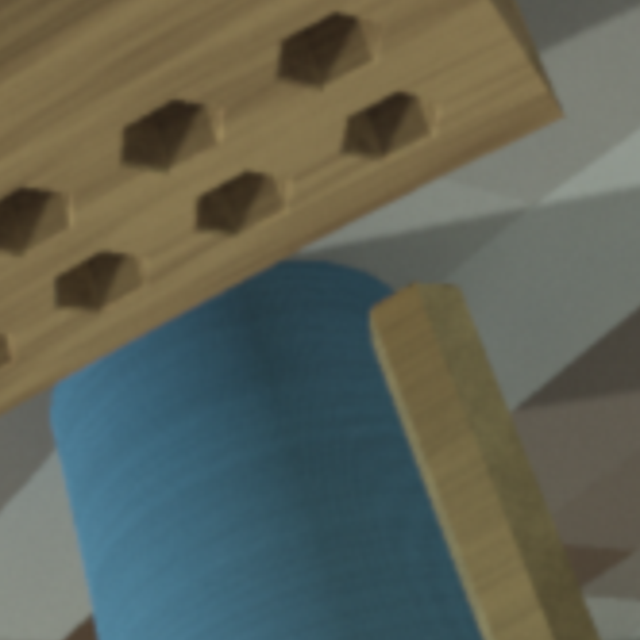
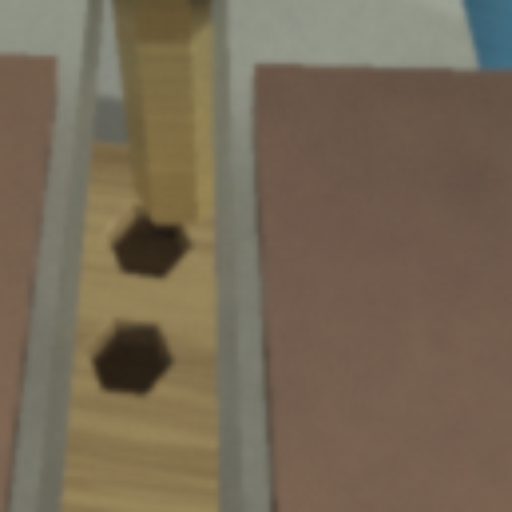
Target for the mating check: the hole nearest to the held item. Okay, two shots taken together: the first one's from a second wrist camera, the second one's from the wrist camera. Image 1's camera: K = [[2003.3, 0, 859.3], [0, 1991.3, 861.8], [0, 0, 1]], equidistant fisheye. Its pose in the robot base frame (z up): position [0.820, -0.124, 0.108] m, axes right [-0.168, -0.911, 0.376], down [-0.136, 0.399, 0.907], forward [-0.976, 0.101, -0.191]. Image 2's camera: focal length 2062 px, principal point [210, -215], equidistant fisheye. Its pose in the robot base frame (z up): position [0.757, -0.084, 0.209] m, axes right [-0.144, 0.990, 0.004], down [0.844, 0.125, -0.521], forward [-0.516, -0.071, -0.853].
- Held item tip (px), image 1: [413, 307]
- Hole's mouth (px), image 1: [391, 127]
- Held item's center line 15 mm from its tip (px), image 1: [477, 474]
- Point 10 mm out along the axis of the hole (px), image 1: [427, 226]
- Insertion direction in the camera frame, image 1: [-0.38, -0.91, 0.19]
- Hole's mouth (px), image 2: [148, 239]
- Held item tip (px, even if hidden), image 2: [177, 191]
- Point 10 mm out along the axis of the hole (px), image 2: [146, 205]
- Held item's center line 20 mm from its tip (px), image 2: [172, 107]
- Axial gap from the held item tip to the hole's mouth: 16.1 mm
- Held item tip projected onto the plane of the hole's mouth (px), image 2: [179, 247]
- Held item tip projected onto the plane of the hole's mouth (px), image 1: [354, 143]
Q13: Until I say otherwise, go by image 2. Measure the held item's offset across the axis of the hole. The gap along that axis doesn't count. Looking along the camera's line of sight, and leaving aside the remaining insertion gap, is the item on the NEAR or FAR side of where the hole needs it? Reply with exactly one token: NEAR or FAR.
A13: NEAR
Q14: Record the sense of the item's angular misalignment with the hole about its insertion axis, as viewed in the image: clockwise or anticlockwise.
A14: anticlockwise
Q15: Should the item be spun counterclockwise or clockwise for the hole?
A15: Clockwise
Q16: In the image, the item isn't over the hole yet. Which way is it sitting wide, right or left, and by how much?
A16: Right, 3.0 mm
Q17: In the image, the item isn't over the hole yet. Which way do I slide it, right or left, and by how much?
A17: Left, 3.0 mm
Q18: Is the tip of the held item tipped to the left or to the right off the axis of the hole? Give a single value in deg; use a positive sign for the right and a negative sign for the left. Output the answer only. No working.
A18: 0.7
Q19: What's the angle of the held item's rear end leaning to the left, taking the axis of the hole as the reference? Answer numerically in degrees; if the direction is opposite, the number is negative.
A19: 0.7
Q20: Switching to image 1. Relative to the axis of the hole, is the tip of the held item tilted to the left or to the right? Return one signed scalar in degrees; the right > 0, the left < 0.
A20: -0.7
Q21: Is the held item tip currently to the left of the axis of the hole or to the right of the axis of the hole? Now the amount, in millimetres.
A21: Left, 3.1 mm
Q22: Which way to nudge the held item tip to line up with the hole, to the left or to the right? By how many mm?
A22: Right, 3.1 mm
